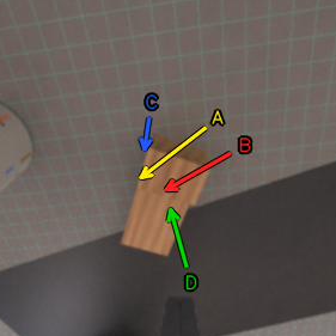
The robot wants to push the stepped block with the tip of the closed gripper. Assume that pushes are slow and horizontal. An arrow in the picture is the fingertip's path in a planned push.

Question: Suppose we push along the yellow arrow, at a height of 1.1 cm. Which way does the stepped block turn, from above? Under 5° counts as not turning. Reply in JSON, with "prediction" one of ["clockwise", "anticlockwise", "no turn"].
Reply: {"prediction": "anticlockwise"}
